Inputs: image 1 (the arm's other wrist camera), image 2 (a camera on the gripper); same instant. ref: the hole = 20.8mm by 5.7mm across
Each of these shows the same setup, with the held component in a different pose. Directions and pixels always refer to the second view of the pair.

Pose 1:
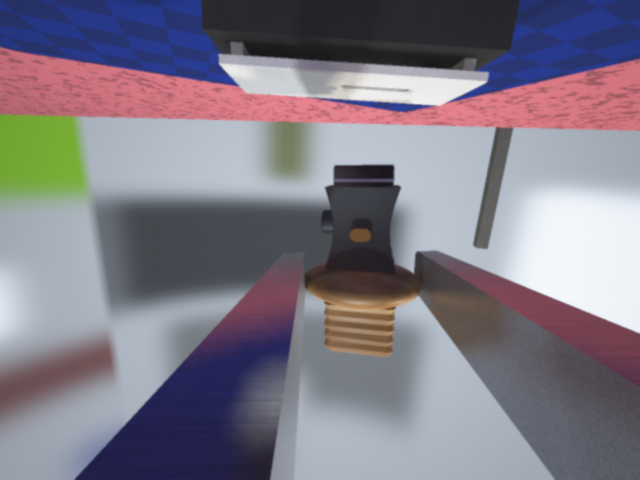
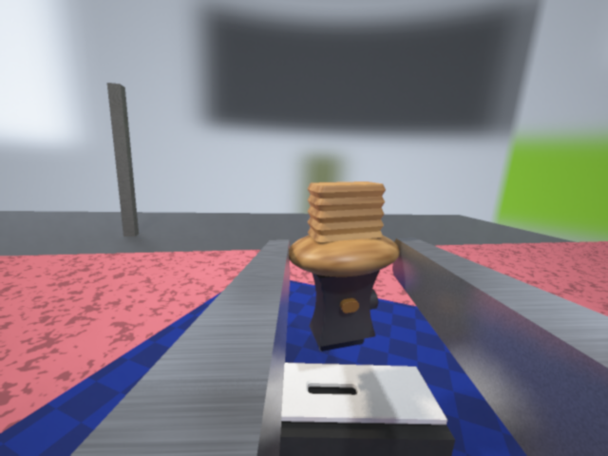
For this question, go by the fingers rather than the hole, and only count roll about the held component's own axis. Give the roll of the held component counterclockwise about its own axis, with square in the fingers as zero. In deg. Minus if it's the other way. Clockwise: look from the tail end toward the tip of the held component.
12.9

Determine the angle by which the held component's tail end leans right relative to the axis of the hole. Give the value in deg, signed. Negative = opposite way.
-3.3
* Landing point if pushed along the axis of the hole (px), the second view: (336, 390)

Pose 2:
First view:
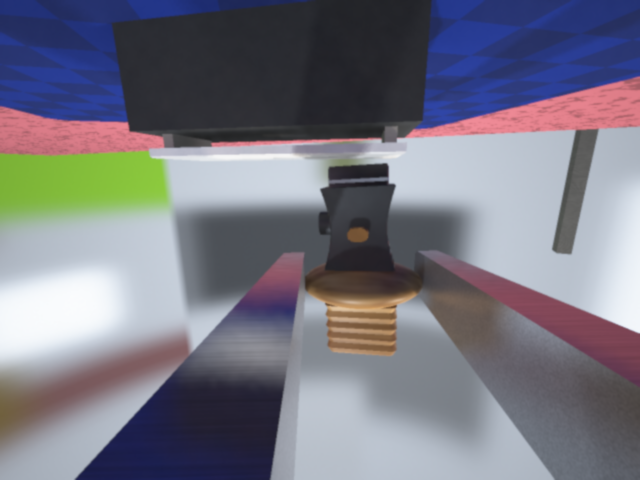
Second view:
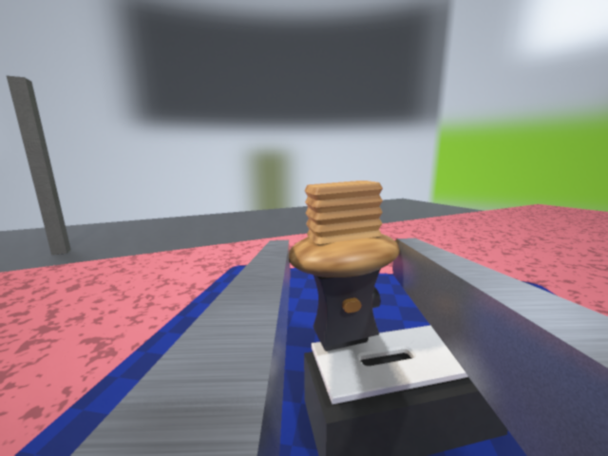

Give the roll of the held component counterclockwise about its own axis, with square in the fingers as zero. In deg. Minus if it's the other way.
12.7

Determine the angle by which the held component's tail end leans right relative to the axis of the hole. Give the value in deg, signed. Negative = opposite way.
-2.4
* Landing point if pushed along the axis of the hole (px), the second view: (345, 348)

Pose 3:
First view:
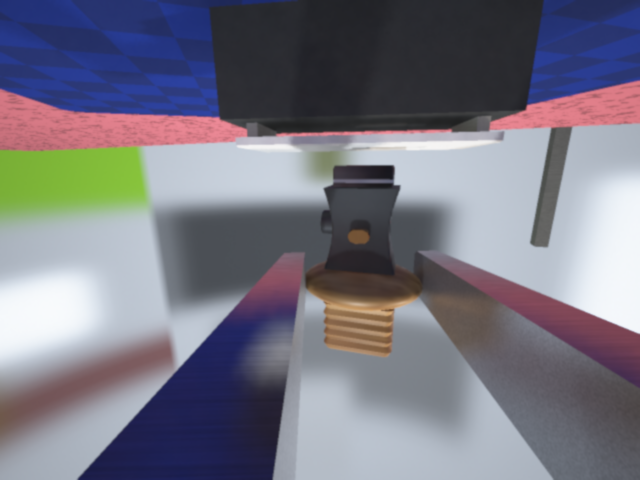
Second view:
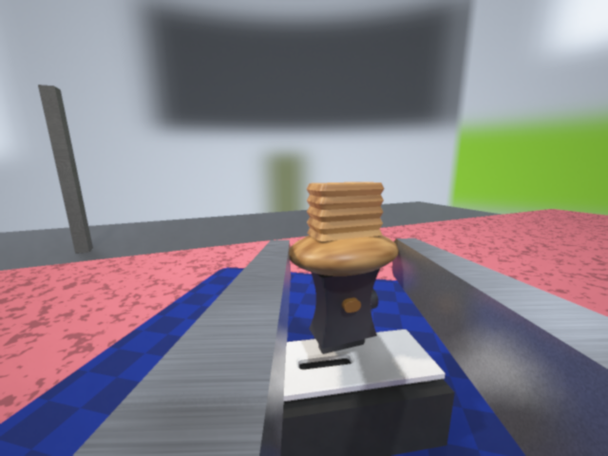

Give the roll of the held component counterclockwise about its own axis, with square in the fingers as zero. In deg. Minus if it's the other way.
17.1

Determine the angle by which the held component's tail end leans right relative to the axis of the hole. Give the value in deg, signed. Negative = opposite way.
-0.5
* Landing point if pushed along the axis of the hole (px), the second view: (341, 357)

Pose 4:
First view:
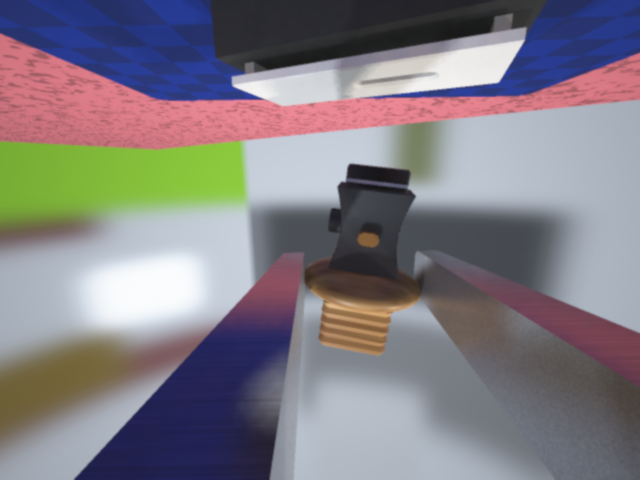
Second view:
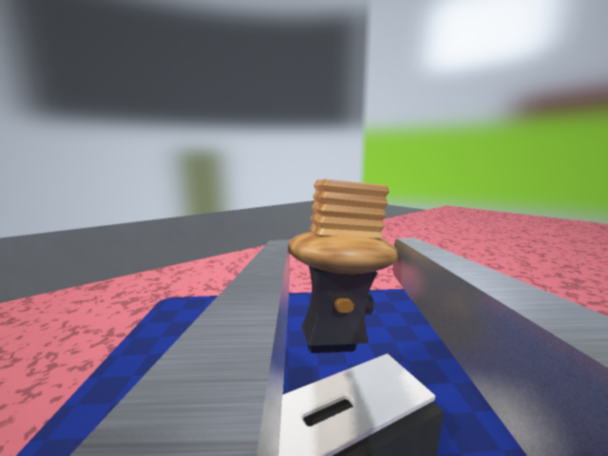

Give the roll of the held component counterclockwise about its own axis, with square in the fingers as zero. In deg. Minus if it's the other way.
10.9

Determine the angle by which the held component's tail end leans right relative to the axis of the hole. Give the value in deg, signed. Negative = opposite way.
5.0
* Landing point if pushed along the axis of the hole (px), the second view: (331, 396)
